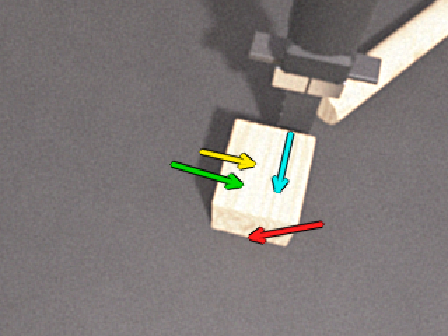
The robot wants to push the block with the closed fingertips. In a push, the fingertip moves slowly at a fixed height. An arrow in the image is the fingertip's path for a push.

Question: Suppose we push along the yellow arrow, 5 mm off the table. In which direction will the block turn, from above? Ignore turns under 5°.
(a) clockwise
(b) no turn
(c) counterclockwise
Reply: a
